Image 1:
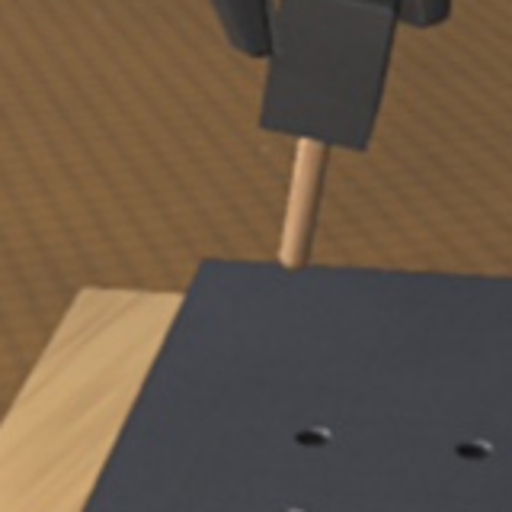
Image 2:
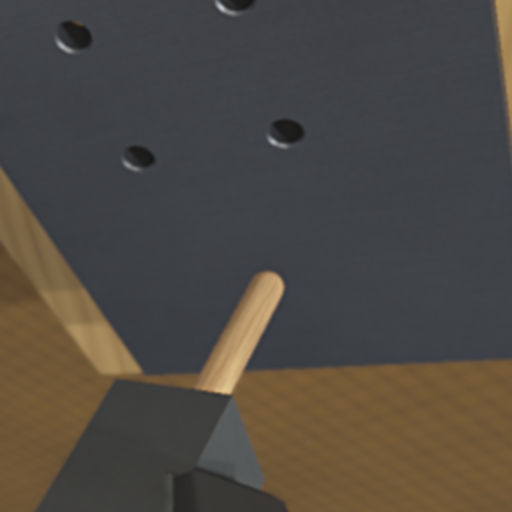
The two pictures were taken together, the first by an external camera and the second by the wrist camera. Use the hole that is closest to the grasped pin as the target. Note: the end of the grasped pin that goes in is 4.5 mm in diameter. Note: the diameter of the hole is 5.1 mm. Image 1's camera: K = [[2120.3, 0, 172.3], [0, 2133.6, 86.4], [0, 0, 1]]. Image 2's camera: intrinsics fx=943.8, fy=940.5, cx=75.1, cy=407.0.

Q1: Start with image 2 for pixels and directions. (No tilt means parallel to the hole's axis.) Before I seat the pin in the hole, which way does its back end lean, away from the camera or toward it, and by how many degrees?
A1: Toward the camera, by 4.9 degrees.

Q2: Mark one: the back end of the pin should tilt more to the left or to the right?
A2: right

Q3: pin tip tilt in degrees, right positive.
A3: 13.5

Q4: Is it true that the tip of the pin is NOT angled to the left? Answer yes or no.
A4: yes

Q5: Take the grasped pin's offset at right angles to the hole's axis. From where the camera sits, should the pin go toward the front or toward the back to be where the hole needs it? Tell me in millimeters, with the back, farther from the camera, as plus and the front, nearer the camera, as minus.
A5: +2.3 mm

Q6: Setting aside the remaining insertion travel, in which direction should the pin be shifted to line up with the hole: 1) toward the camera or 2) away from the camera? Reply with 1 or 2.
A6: 2

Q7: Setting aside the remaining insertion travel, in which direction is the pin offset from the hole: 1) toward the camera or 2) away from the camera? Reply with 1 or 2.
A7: 1

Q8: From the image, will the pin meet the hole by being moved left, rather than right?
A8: Yes
